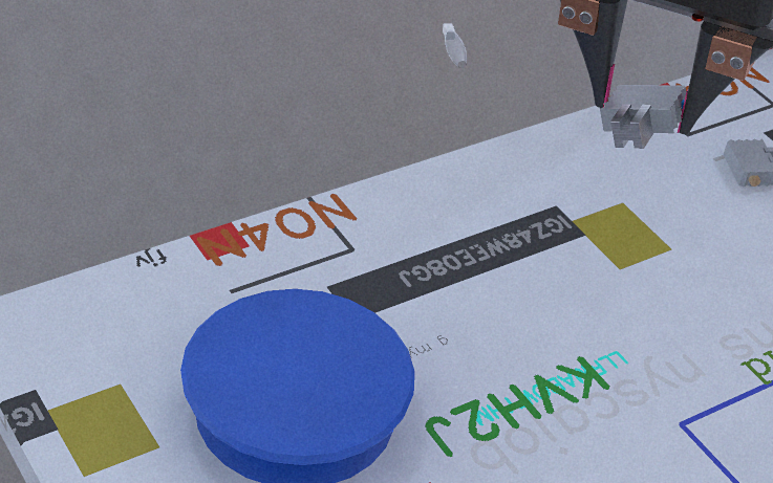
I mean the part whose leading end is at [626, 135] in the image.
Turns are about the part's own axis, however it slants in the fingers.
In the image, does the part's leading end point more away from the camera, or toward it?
Toward
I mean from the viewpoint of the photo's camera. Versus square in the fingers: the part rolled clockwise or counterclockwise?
Counterclockwise
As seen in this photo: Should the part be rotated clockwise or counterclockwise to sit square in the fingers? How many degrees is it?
Clockwise, 18.6 degrees
